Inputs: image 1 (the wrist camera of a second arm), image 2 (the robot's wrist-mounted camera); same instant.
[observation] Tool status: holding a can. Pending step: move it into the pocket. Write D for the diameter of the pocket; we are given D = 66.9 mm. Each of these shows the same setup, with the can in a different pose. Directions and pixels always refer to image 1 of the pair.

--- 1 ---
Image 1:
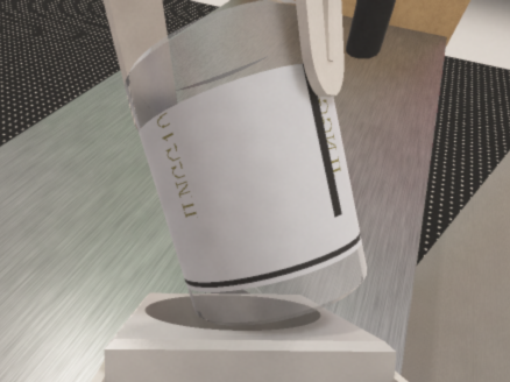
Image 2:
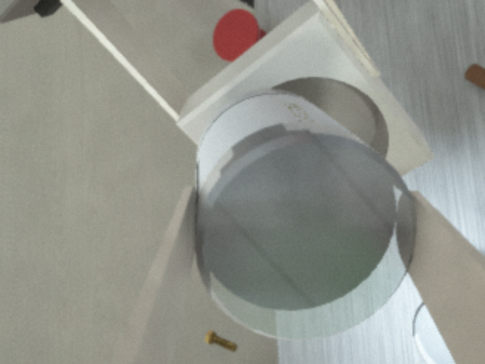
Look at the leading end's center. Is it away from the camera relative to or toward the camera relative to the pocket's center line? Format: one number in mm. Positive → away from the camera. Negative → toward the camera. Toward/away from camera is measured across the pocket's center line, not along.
-9.3

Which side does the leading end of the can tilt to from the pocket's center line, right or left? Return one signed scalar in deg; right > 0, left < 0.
+16.0

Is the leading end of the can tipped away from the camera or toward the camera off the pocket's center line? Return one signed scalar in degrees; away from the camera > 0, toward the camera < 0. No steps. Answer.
+9.0

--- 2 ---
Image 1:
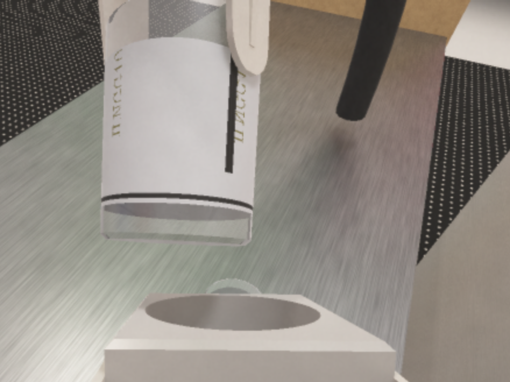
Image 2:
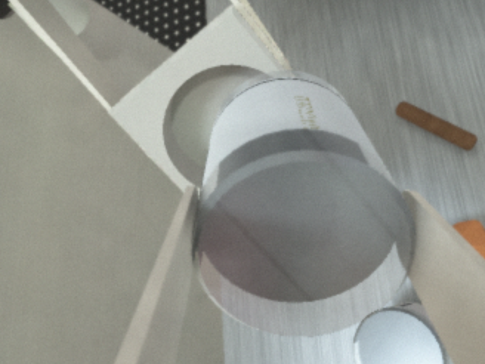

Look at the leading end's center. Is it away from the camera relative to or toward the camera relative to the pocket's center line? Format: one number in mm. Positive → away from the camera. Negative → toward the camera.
+8.5

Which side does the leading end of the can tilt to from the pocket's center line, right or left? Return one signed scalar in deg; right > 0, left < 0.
-1.9

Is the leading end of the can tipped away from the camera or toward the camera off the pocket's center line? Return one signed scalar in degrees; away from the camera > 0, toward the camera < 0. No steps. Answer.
-2.8

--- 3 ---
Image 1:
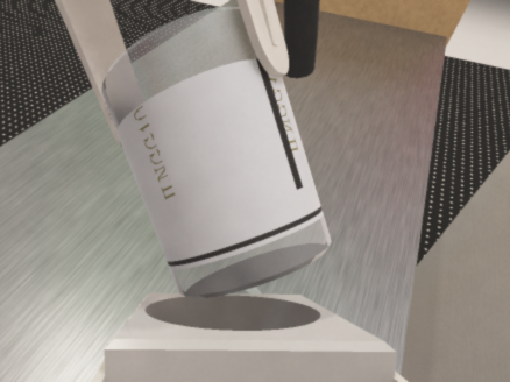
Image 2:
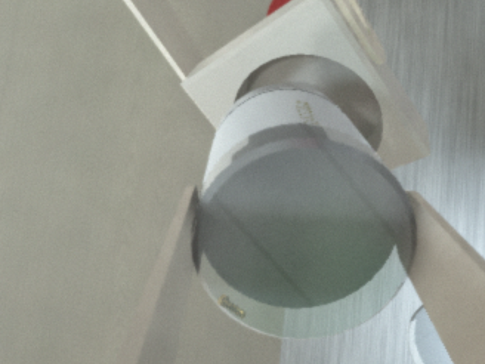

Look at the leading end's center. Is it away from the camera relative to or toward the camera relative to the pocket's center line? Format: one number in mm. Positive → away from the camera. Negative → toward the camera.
+1.6

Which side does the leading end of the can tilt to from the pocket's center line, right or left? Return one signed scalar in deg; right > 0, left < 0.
+20.3

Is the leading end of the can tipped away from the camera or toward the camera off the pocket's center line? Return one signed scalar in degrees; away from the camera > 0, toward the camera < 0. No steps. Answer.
+6.4
